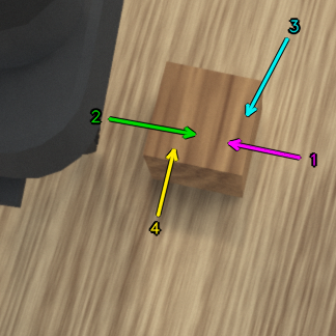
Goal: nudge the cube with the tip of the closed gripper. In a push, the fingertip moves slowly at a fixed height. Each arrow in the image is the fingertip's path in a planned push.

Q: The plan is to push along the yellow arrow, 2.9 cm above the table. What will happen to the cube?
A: It slides, and turns clockwise by about 15° (seen from above).
